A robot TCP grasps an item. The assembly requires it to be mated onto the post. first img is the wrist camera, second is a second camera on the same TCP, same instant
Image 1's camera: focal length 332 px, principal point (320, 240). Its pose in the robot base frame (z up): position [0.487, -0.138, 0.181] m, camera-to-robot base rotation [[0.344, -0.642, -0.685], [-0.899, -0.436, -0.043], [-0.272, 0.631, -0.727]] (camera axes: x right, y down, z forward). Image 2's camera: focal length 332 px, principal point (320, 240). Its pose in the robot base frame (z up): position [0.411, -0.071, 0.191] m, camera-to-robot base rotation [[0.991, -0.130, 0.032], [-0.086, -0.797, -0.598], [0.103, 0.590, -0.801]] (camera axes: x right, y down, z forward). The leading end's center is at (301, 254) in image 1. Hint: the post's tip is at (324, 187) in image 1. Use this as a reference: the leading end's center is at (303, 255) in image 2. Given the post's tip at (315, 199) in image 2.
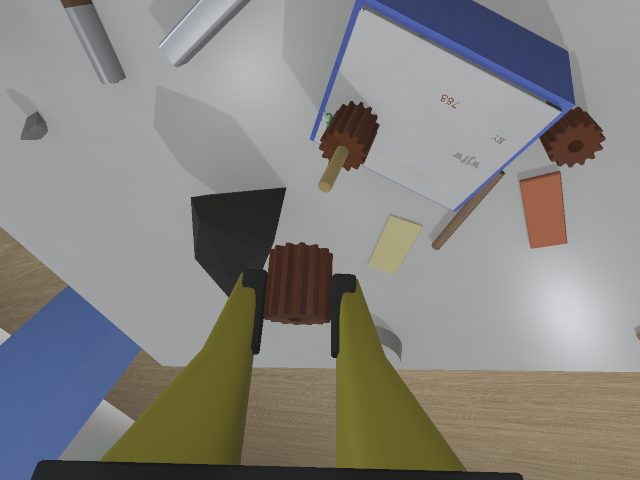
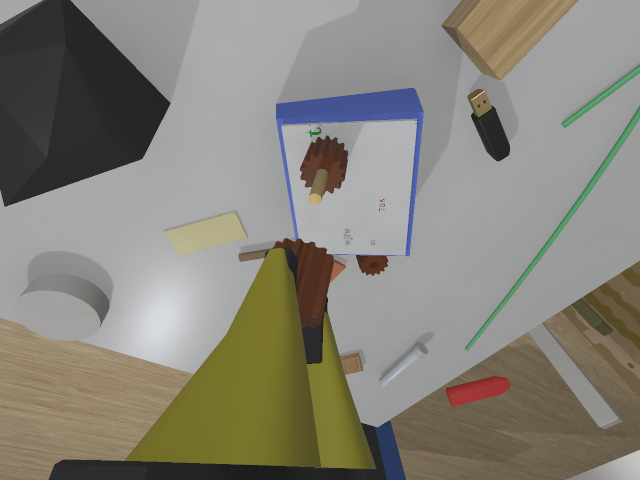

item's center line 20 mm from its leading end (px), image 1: (297, 316)
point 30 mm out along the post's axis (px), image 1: (293, 249)
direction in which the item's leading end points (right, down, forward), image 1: [0.04, -0.92, 0.39]
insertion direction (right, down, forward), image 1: [0.35, -0.77, 0.54]
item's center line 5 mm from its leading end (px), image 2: (299, 268)
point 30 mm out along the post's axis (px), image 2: (301, 246)
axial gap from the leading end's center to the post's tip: 30 mm
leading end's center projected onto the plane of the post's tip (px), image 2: (316, 206)
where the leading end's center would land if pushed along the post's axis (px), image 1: (331, 190)

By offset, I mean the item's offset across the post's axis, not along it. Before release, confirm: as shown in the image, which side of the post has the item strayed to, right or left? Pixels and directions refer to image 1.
Right

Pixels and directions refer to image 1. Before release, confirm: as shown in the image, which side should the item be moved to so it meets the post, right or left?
Left

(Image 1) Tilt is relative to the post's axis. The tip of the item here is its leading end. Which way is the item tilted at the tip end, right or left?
Left

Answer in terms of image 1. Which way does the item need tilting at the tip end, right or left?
Right

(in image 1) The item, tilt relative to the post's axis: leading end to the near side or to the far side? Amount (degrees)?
near side, 7°

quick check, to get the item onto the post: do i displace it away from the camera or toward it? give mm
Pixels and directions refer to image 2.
toward the camera, 3 mm

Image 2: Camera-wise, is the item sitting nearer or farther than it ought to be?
farther

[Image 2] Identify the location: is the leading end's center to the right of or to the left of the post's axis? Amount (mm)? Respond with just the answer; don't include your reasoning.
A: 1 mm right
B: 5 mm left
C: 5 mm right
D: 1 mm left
A

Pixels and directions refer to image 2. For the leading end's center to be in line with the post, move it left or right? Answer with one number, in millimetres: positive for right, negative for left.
-1

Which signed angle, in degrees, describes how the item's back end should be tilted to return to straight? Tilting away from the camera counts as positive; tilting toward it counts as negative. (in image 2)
-22°
